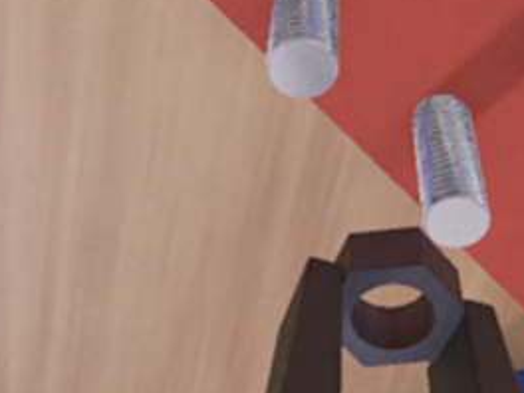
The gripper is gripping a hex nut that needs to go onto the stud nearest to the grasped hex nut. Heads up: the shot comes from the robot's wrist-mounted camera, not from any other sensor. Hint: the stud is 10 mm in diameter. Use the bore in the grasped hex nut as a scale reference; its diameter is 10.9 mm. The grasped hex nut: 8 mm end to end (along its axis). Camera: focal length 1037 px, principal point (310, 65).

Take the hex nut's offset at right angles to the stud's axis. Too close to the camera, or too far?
Too close.
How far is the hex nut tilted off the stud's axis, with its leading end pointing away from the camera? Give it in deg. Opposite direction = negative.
3
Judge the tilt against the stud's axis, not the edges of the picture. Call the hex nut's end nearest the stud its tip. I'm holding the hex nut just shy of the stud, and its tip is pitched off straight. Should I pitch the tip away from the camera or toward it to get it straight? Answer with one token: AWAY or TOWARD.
TOWARD
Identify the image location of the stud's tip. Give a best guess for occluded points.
(457, 223)
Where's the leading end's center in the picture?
(390, 275)
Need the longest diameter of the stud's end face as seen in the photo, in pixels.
65 px
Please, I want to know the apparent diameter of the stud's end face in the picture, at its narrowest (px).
50 px
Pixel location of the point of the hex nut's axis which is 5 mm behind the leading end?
(391, 300)
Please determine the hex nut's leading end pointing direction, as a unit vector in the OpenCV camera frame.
[0.02, -0.47, 0.88]
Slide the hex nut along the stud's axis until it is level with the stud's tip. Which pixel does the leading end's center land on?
(386, 208)
